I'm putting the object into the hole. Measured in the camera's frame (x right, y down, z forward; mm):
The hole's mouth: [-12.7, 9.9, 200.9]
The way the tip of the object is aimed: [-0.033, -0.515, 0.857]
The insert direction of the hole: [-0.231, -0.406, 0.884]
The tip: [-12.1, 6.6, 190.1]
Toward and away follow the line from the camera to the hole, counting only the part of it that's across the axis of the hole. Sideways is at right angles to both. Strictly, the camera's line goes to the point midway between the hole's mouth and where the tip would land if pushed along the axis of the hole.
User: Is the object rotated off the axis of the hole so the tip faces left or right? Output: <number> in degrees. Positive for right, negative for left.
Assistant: 13
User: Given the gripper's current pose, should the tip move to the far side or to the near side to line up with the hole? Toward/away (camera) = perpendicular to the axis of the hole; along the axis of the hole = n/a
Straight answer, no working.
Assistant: far side
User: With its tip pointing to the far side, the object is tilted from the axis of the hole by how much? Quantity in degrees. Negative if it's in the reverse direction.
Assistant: -3
